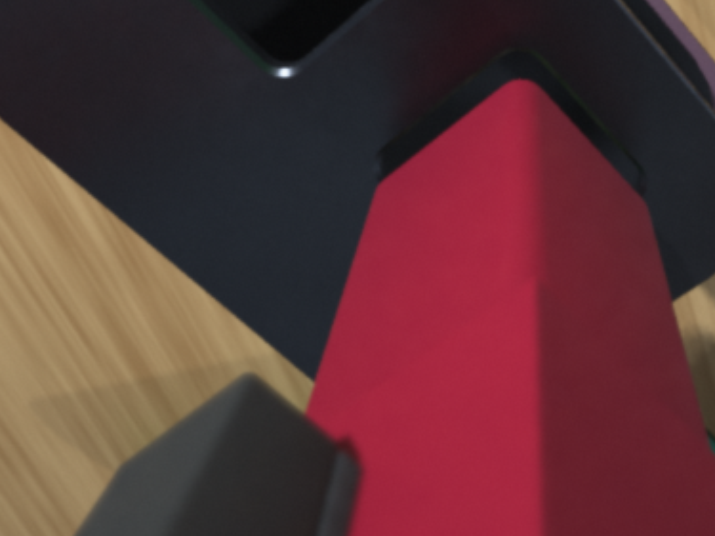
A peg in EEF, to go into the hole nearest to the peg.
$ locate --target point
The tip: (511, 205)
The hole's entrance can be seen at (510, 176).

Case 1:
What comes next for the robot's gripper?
It's lined up and straight, so push it straight in.
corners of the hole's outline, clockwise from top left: (367, 165), (521, 42), (652, 186), (500, 293)
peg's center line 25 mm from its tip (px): (509, 300)
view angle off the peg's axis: 31°
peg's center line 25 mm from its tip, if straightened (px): (509, 300)
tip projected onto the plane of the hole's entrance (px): (512, 175)
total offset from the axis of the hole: 0 mm
